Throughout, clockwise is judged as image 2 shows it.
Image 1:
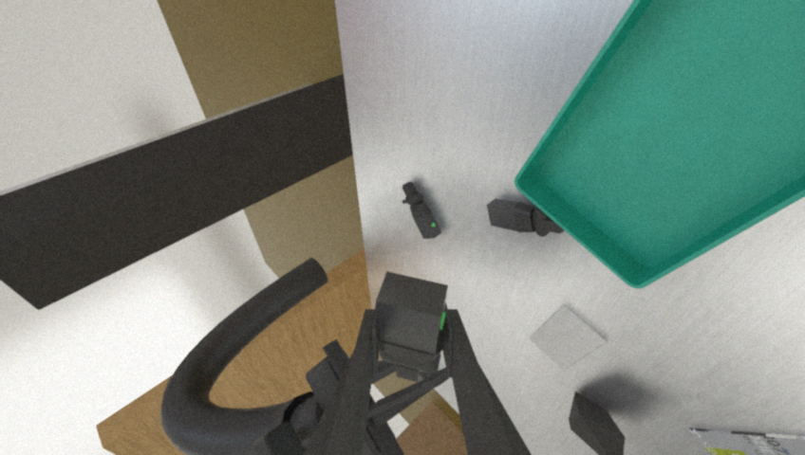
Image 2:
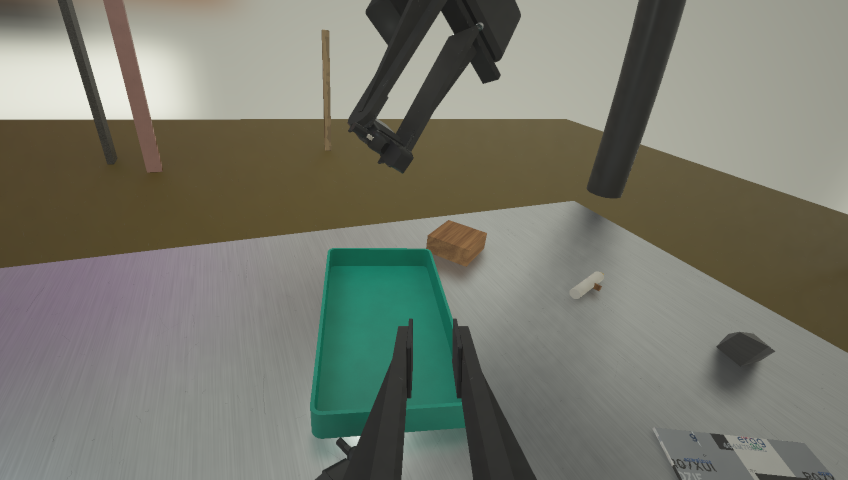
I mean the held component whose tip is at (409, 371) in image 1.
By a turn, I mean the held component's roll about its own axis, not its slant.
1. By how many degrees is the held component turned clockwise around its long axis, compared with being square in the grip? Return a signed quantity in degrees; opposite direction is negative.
-15
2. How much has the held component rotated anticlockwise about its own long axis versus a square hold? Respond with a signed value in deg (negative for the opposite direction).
15
